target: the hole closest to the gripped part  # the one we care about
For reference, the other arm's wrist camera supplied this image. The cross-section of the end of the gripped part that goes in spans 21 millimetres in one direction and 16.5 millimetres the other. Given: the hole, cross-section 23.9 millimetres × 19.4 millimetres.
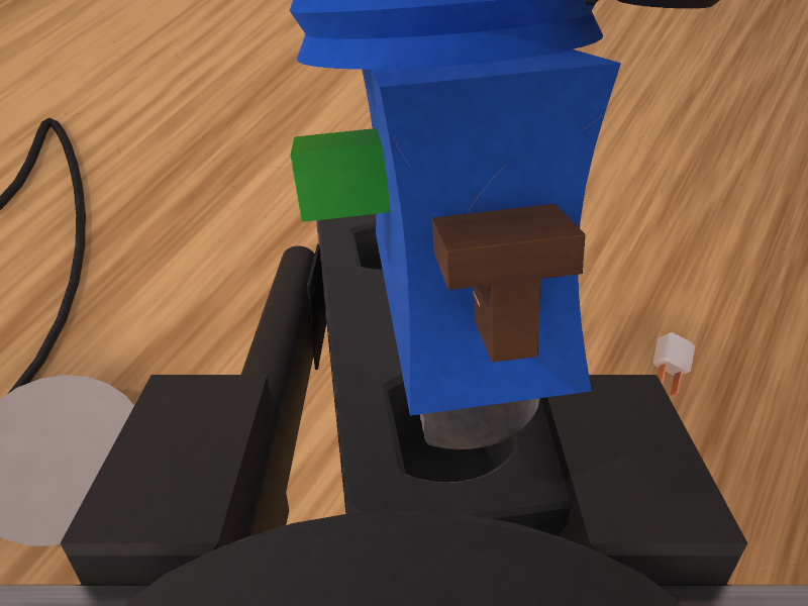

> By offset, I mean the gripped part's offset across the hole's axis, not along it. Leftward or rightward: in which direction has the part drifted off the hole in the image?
Rightward
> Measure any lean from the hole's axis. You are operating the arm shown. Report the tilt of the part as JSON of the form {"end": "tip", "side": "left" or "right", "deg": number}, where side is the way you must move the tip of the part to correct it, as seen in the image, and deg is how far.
{"end": "tip", "side": "left", "deg": 5}
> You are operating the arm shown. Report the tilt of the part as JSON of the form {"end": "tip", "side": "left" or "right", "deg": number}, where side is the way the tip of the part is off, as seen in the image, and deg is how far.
{"end": "tip", "side": "right", "deg": 5}
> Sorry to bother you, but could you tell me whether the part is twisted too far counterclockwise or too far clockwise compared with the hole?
Clockwise
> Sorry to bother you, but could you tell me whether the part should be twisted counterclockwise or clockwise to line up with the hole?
Counterclockwise
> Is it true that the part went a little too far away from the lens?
No
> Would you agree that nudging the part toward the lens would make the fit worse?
Yes
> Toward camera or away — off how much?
8.9 mm toward the camera.
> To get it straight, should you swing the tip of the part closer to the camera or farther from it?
farther
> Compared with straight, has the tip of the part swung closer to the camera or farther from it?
closer
